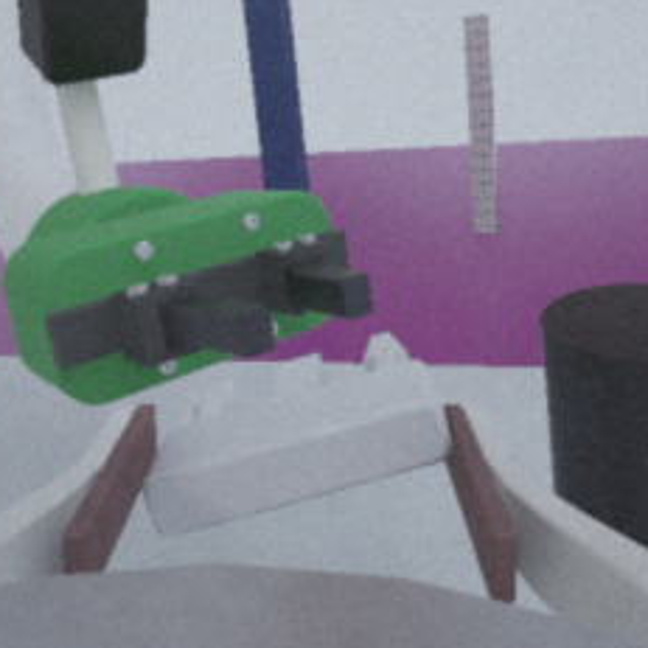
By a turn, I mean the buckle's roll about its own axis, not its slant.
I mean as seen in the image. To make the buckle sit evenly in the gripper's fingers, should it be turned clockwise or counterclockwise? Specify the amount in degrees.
Clockwise, 16.5°

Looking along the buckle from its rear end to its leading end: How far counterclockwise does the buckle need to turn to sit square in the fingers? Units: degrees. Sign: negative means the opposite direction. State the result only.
-16.5

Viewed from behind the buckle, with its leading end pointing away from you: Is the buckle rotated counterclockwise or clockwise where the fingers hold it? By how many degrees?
Counterclockwise, 16.5°
